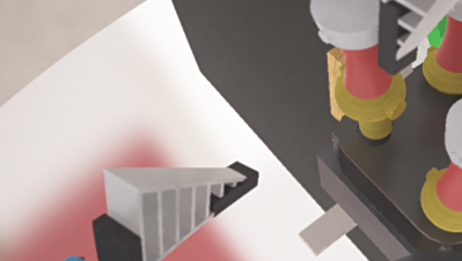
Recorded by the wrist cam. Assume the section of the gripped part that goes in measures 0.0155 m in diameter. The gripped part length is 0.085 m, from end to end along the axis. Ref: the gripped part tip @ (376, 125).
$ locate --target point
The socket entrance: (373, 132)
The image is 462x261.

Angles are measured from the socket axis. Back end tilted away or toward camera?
toward
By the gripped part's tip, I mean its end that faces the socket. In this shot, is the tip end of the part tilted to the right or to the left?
It's tilted to the right.
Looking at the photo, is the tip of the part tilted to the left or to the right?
To the right.
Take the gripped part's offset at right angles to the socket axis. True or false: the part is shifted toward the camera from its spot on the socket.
False
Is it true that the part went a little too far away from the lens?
Yes
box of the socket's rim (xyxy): [356, 118, 390, 146]
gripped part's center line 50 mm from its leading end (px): (365, 63)
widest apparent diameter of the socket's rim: 34 px
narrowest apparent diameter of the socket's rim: 28 px
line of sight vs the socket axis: 34°
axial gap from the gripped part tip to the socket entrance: 3.0 mm
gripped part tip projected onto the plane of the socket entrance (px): (376, 128)
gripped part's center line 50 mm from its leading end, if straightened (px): (381, 51)
